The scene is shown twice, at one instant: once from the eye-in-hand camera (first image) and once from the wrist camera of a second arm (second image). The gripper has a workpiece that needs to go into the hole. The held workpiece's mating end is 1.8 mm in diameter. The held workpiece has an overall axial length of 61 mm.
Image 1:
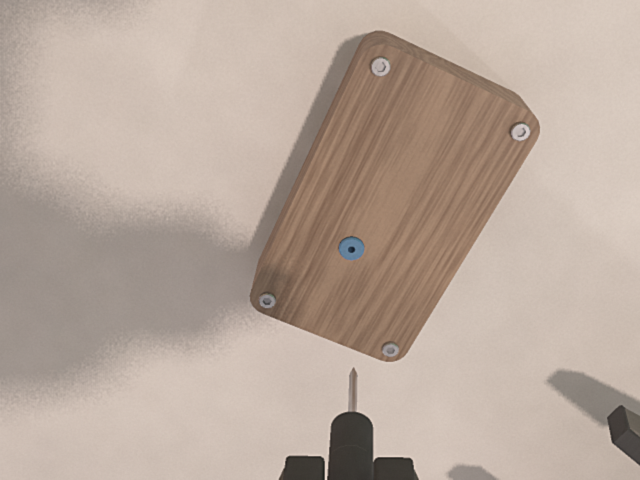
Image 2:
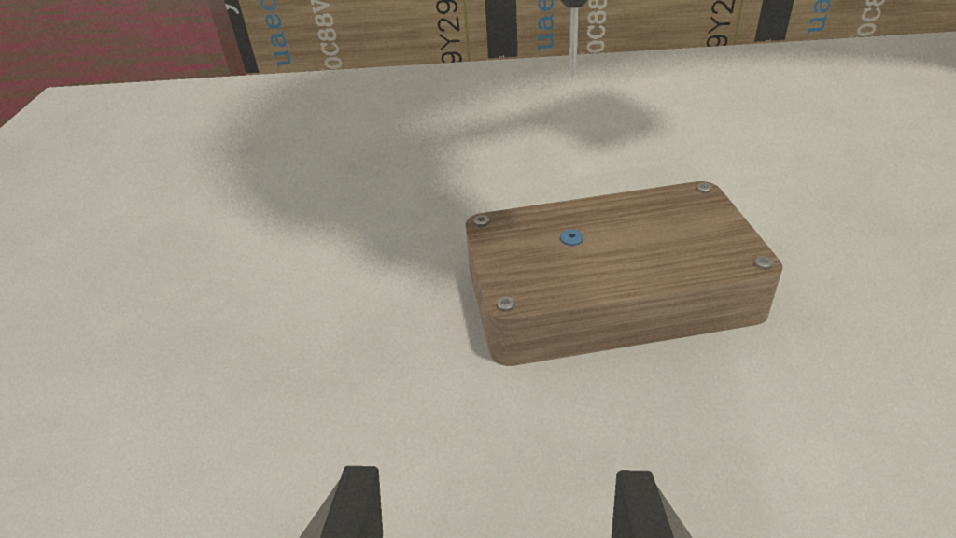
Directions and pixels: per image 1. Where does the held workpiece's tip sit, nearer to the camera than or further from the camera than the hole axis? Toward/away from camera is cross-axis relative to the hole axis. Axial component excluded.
further

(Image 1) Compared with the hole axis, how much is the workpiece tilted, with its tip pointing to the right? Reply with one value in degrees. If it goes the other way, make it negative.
1.0
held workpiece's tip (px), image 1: (353, 367)
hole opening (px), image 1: (351, 249)
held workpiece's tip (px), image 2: (572, 76)
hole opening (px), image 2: (571, 235)
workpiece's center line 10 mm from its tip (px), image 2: (573, 37)
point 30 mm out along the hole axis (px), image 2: (574, 150)
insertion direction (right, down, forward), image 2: [0.06, 0.76, 0.64]
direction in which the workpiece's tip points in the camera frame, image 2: [0.07, 0.78, 0.63]
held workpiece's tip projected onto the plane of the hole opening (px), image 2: (567, 239)
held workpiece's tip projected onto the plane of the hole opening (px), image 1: (353, 256)
